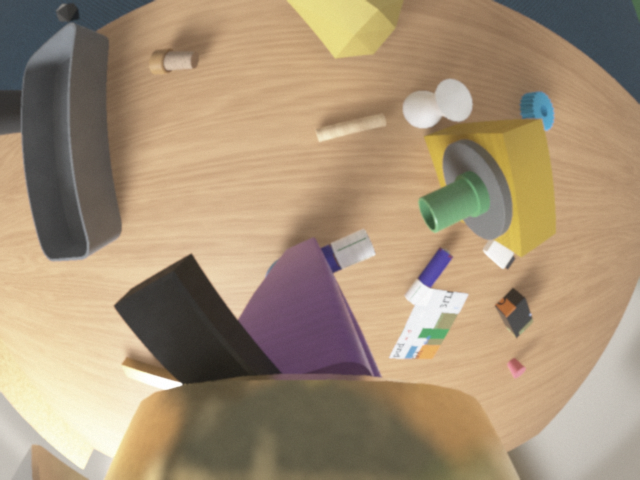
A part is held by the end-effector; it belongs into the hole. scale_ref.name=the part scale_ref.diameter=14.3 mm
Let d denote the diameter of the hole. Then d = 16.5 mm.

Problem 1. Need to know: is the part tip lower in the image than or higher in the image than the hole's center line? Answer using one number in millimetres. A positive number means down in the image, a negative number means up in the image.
0
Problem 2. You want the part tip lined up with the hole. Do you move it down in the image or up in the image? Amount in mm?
0 mm
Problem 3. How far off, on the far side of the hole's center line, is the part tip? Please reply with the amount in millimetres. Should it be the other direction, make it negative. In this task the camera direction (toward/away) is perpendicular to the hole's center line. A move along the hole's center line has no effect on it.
1
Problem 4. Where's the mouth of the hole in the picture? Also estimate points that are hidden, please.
(427, 215)
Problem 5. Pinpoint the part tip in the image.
(369, 241)
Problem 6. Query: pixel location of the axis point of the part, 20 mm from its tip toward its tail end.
(333, 257)
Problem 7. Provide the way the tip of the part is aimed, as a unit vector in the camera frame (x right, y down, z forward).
[0.90, -0.41, -0.11]
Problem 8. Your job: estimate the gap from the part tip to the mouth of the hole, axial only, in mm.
32 mm
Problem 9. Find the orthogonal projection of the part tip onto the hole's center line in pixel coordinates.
(370, 241)
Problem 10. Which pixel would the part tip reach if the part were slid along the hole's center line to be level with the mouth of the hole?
(426, 215)
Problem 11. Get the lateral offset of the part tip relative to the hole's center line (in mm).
1 mm
